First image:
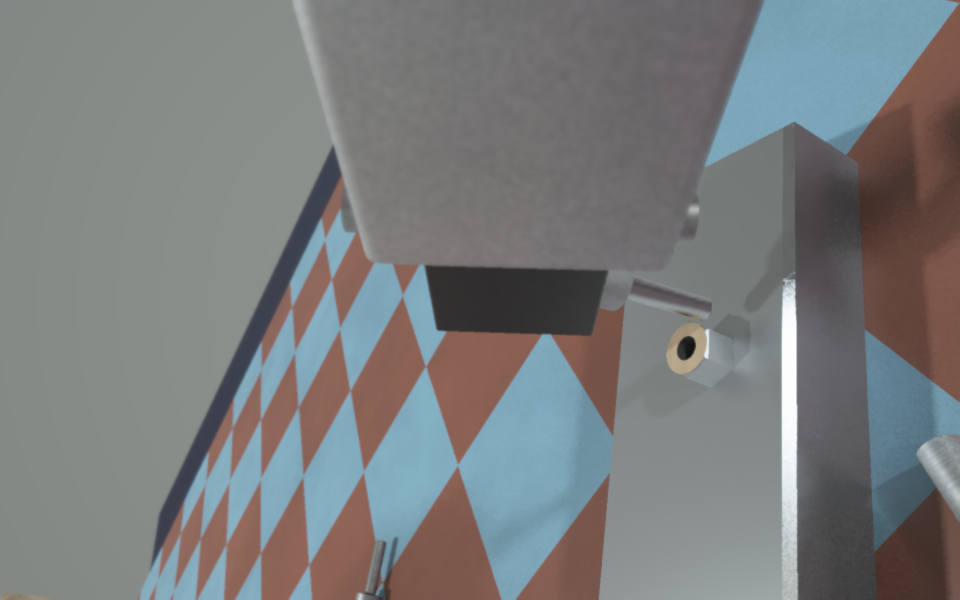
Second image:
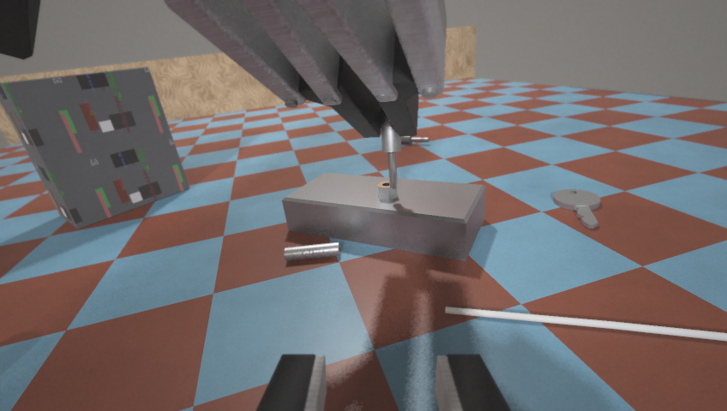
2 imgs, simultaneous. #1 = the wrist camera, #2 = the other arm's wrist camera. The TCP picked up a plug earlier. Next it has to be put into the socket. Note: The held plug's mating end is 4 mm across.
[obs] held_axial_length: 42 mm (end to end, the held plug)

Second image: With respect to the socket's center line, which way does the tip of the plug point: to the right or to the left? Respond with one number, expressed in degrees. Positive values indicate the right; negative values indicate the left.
-1.6
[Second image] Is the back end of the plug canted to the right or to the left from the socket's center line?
right
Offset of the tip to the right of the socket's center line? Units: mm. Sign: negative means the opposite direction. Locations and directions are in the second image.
+3
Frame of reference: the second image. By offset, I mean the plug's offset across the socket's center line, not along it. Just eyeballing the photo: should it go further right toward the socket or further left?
It should go further left.
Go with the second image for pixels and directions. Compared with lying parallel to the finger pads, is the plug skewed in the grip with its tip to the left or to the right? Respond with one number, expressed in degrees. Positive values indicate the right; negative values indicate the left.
+0.3
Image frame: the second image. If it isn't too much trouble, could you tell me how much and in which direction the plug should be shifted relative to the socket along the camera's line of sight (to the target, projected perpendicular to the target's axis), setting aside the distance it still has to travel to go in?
7 mm away from the camera
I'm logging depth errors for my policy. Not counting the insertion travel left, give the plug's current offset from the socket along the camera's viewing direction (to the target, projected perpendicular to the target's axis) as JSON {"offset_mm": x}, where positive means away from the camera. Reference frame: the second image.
{"offset_mm": -7}
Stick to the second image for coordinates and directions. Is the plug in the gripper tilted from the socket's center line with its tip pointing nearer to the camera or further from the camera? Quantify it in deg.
nearer, 8.8 deg
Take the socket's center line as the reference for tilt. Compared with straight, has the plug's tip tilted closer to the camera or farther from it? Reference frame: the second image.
Closer to the camera.
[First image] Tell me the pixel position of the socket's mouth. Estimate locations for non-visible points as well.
[686, 348]
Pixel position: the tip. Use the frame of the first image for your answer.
[707, 310]
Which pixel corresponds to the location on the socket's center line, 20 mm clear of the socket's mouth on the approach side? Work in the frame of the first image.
[598, 312]
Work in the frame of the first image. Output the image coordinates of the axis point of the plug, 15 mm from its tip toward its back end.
[633, 288]
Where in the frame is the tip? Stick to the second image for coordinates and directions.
[393, 188]
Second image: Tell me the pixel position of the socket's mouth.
[386, 184]
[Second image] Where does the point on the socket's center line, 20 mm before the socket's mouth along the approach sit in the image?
[383, 145]
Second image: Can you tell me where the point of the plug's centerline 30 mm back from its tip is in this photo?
[390, 124]
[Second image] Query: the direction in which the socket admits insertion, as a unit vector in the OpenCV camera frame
[0.10, 0.90, 0.42]
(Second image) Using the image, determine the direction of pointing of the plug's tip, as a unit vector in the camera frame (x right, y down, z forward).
[0.07, 0.96, 0.28]
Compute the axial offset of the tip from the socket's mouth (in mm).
0 mm
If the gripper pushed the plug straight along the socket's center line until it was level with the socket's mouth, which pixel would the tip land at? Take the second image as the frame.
[393, 189]
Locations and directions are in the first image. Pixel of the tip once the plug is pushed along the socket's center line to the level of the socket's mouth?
[708, 310]
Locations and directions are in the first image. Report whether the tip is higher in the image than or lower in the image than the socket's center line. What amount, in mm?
higher, 7 mm
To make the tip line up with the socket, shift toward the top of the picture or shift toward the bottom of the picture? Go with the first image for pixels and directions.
down
